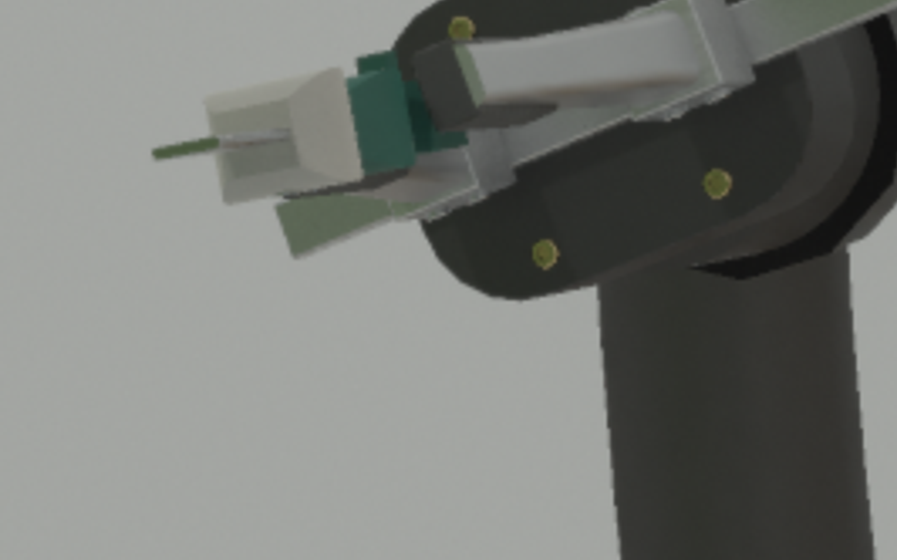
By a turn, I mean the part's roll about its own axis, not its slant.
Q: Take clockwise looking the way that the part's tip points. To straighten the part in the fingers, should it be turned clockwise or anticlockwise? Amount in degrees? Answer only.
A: 11° clockwise
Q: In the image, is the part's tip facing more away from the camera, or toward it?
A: toward
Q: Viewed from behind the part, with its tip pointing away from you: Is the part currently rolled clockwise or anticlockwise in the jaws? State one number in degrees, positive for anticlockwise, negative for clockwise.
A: +11
